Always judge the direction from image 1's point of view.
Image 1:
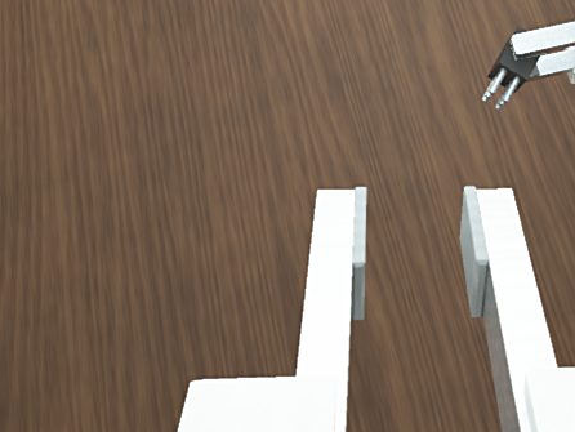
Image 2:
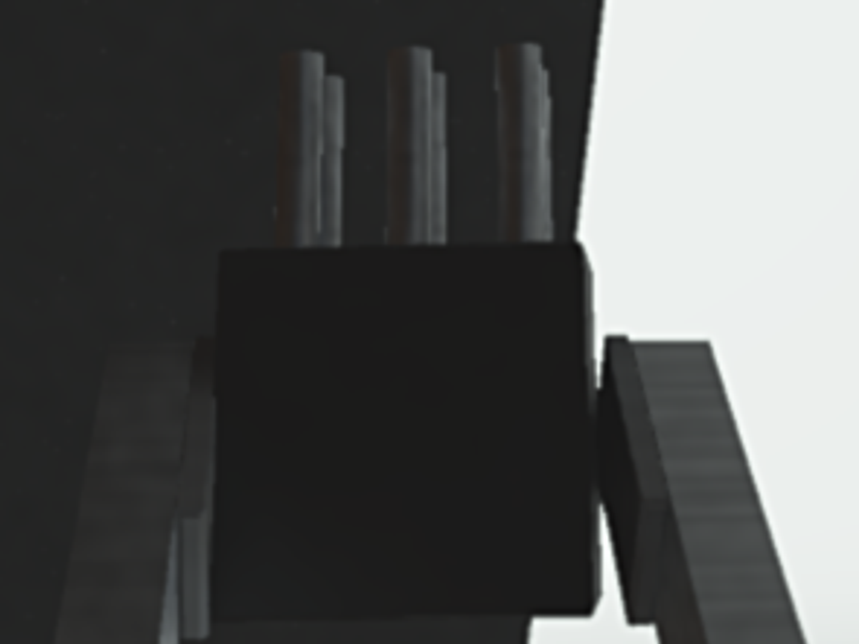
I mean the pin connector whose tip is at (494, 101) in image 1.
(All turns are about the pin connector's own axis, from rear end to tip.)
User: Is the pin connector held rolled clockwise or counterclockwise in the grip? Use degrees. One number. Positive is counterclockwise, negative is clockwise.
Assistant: -11.6
